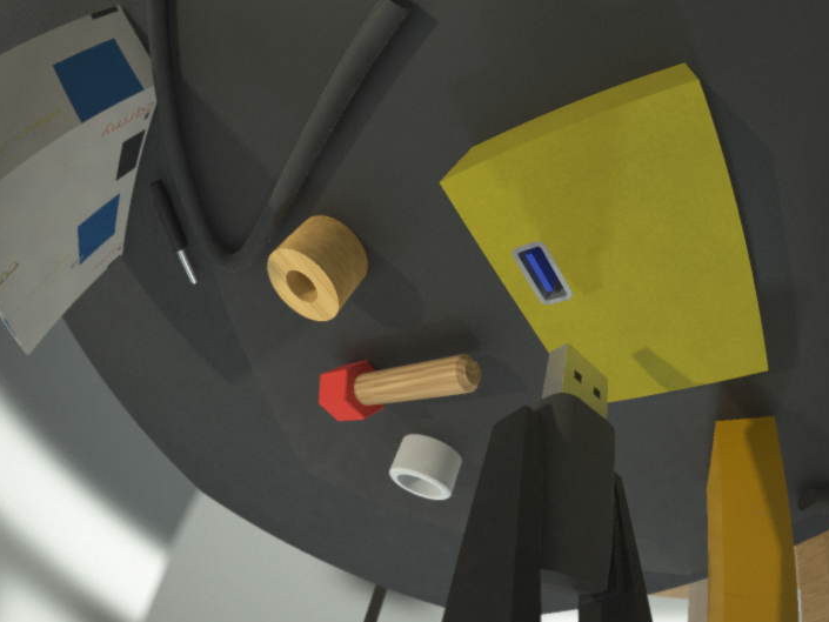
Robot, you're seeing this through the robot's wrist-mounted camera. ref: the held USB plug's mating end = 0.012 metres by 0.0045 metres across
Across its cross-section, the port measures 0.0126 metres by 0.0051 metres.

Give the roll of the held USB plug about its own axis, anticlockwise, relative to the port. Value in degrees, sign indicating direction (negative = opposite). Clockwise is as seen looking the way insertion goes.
15
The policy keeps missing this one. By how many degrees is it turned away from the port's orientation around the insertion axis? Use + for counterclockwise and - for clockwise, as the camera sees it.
15°
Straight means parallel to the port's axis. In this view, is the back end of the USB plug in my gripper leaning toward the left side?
No
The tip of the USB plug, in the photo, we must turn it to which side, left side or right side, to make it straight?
right
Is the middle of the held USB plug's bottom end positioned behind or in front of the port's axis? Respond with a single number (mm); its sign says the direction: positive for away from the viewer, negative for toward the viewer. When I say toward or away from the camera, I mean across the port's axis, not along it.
7
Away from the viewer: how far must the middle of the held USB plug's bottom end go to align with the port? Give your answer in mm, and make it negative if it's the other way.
-7
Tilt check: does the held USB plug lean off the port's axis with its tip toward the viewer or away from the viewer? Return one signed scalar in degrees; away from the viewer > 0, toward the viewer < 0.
2
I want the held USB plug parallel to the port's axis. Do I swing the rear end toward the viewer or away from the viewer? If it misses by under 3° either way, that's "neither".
neither
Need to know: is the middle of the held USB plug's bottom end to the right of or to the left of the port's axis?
Right
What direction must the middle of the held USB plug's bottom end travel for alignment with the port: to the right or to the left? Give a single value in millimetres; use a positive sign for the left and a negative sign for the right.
11
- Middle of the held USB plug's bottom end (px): (579, 365)
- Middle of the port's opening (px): (542, 274)
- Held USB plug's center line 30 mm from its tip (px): (564, 520)
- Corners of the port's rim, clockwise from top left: (516, 253), (539, 245), (567, 295), (545, 301)
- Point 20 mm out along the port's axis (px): (520, 348)
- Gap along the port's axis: 14 mm
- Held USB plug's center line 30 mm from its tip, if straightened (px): (553, 521)
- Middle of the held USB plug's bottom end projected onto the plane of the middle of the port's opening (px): (587, 313)
